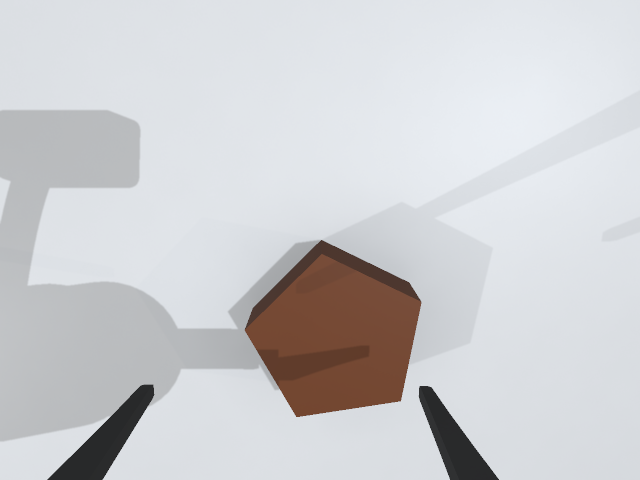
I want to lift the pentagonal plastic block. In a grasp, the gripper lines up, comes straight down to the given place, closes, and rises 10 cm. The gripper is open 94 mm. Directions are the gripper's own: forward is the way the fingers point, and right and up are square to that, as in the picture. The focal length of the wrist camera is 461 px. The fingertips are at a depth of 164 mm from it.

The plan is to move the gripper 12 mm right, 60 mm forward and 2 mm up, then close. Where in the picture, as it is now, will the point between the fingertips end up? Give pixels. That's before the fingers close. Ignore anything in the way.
(319, 318)

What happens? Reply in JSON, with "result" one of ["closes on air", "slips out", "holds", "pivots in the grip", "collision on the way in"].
{"result": "holds"}

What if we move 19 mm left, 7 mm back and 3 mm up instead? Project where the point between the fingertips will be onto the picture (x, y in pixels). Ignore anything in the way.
(230, 393)

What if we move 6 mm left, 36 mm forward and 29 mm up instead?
(276, 281)

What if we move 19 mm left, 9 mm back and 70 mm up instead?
(219, 197)

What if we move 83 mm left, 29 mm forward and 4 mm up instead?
(91, 342)

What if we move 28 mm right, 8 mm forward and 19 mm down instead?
(361, 424)

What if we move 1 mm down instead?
(286, 393)

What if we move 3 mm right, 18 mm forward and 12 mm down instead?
(298, 392)

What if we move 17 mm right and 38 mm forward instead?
(332, 344)
